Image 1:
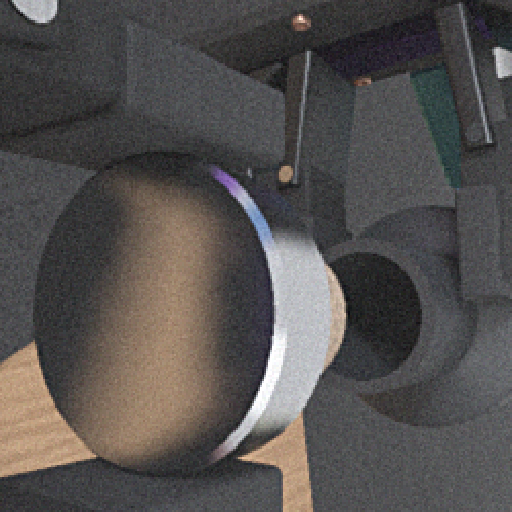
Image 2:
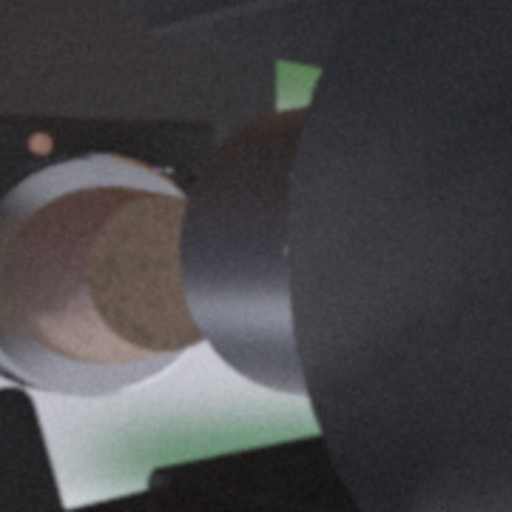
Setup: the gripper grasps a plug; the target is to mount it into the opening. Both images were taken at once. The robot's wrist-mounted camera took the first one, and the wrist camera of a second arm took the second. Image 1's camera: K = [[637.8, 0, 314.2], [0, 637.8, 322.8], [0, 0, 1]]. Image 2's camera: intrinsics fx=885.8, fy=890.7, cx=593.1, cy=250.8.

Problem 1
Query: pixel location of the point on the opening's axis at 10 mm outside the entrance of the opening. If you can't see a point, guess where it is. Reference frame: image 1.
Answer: [340, 316]
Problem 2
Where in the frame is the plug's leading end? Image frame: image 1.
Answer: [282, 316]
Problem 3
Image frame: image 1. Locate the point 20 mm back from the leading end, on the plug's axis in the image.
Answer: [212, 315]
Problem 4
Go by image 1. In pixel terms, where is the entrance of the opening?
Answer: [360, 316]
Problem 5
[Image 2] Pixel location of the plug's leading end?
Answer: [170, 273]
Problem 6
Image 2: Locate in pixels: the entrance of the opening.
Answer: [319, 251]
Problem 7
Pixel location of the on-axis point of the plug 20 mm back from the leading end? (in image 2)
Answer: [112, 274]
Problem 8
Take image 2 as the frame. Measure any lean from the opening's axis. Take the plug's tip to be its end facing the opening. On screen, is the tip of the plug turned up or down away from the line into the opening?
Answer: up
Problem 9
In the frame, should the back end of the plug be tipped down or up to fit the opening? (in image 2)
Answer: up
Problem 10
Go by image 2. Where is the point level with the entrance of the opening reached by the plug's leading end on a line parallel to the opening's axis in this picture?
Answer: [321, 278]
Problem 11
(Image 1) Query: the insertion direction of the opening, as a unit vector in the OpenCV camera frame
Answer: [0.48, -0.01, 0.88]
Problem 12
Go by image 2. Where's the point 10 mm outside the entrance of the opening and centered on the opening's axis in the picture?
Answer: [275, 251]
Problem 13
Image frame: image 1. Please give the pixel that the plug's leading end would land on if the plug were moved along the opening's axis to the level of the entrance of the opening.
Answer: [373, 316]
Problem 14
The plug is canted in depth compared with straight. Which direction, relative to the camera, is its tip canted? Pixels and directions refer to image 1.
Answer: Away from the camera
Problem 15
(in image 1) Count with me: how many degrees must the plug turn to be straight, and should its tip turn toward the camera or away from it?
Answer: 2 degrees, toward the camera.
